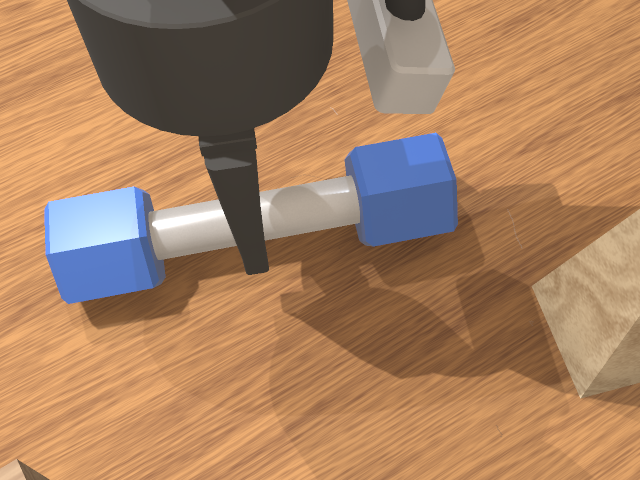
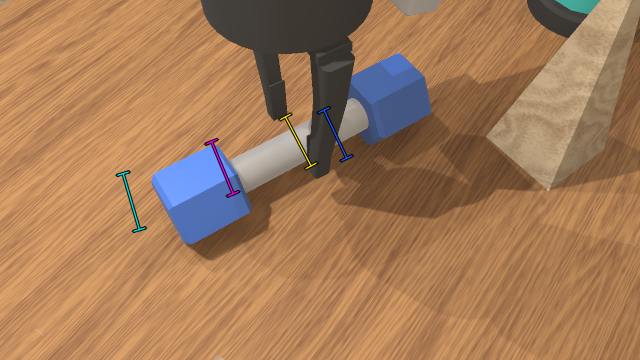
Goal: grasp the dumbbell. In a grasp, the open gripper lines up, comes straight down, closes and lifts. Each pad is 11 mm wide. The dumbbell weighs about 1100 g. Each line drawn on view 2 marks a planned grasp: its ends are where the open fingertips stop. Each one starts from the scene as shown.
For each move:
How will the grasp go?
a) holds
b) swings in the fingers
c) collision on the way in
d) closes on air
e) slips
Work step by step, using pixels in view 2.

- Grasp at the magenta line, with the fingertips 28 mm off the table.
Open fingertips: (211, 141) and (233, 193)
Way in: a finger hits the dumbbell at (220, 179).
Answer: c

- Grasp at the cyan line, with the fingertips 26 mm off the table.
Open fingertips: (123, 173) and (139, 229)
Way in: clear.
Between the pads: nothing. They close 10 mm to the side of it.
Answer: d
